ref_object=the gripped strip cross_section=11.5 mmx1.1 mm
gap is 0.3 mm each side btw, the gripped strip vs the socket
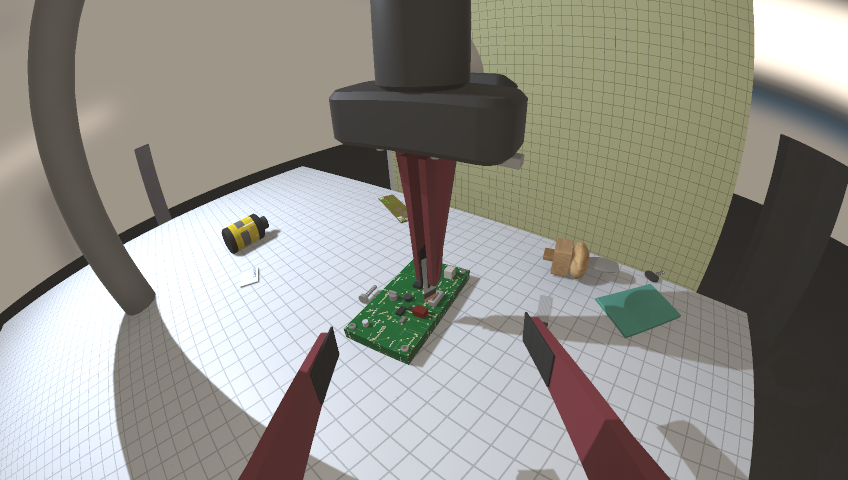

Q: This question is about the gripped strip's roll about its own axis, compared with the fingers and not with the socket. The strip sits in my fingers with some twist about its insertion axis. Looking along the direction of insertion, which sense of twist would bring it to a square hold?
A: Counterclockwise
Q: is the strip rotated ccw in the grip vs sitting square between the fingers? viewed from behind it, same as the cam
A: no
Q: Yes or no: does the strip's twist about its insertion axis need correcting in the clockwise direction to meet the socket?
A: No
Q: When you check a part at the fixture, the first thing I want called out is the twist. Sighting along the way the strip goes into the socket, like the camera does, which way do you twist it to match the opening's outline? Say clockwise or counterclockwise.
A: counterclockwise
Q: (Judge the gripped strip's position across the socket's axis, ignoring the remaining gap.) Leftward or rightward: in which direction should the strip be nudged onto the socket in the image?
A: Rightward
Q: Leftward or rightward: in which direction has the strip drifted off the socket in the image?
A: Leftward
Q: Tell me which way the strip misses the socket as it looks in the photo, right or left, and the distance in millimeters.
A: Left, 5 millimeters
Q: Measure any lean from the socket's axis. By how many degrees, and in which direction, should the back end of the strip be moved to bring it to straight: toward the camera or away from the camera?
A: 9°, away from the camera
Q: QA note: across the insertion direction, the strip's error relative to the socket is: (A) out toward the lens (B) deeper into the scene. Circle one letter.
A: A
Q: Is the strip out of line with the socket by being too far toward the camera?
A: Yes
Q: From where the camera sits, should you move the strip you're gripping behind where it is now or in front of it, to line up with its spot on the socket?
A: Behind
